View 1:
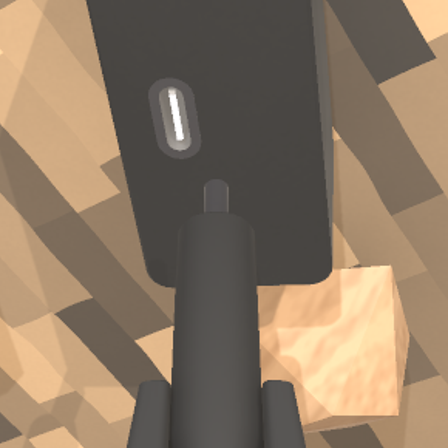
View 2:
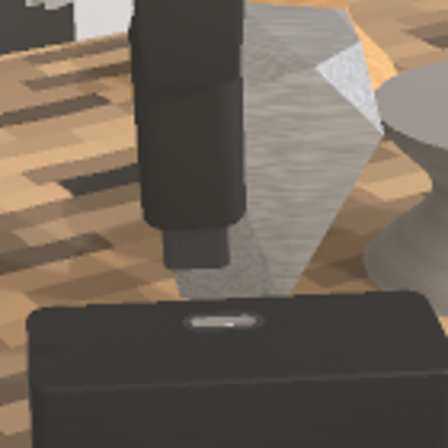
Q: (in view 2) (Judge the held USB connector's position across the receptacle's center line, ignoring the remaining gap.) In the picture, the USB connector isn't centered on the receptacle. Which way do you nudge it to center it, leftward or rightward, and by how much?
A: Rightward, 4 mm
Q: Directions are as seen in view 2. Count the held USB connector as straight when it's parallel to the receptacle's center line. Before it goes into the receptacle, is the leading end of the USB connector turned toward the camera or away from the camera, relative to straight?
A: away
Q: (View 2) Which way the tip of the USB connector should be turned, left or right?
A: It should be turned to the left.
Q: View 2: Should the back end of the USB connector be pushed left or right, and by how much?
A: Right, 3°
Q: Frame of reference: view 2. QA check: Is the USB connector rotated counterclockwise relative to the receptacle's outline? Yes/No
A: No
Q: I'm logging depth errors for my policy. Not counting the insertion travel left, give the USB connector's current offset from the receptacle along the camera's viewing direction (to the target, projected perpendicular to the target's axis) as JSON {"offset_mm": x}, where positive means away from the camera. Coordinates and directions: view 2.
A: {"offset_mm": -6}
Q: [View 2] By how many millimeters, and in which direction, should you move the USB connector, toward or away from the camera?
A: 6 mm away from the camera
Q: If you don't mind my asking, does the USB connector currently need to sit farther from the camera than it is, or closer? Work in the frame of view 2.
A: farther
